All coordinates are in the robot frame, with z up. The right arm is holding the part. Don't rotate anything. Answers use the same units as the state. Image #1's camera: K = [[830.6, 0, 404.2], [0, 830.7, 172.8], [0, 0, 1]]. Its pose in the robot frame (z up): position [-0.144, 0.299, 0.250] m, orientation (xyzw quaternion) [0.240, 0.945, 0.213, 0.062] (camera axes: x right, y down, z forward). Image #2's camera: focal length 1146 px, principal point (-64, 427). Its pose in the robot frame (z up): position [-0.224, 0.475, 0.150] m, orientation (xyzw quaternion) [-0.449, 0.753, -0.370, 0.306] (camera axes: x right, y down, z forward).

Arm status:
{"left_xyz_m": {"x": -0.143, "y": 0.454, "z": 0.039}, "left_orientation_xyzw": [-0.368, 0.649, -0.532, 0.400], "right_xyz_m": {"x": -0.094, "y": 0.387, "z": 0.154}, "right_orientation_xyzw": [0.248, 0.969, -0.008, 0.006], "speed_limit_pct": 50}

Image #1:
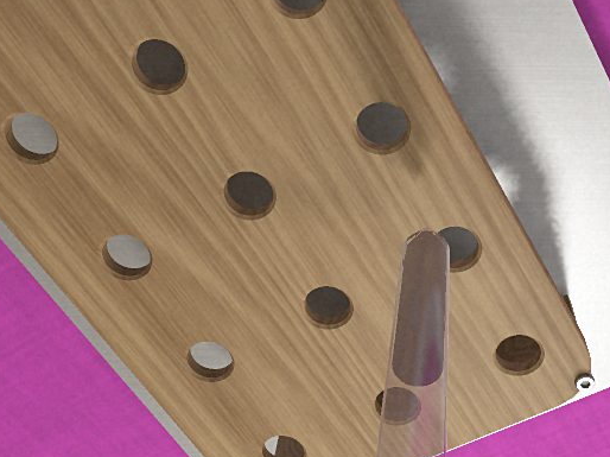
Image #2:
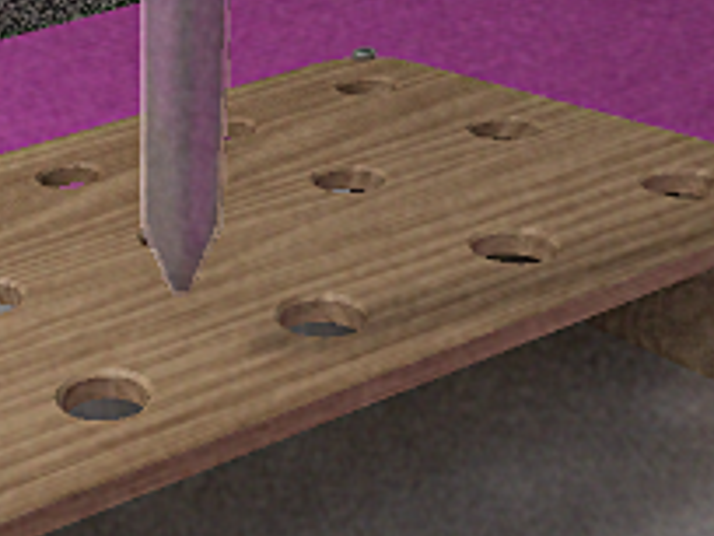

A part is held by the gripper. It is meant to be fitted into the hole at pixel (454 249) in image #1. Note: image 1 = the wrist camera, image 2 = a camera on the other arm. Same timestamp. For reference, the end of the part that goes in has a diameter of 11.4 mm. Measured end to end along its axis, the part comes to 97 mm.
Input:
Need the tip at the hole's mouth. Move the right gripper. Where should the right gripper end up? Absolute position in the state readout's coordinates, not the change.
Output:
{"x": -0.095, "y": 0.401, "z": 0.142}
